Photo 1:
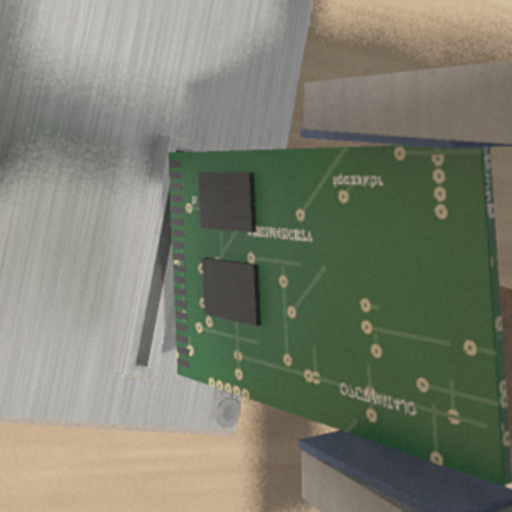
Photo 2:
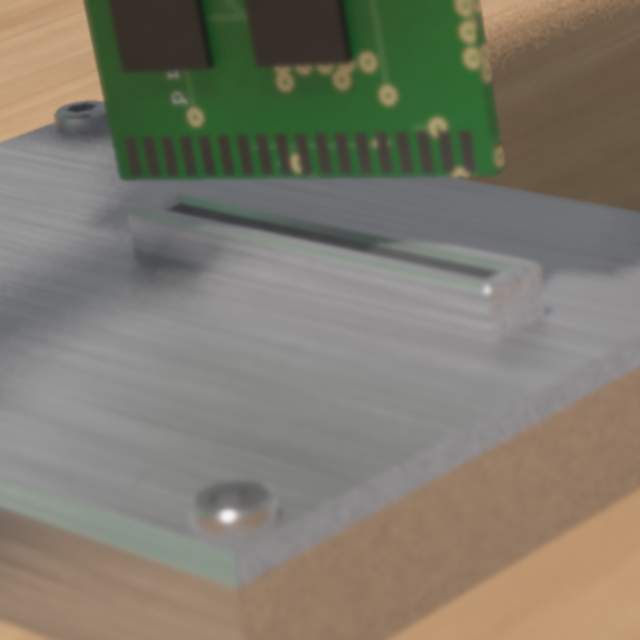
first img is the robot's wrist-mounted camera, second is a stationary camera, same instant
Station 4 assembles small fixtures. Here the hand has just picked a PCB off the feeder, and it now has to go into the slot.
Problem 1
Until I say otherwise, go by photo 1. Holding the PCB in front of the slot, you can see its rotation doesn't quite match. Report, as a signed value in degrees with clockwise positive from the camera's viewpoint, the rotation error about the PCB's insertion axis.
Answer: -13 degrees
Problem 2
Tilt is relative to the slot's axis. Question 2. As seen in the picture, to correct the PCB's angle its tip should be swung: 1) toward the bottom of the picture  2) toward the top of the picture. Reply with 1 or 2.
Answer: 2
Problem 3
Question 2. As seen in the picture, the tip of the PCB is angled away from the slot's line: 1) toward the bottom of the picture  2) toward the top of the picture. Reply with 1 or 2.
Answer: 1
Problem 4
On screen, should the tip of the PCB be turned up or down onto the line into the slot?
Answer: up
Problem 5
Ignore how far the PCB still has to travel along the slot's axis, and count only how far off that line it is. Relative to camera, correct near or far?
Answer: Far
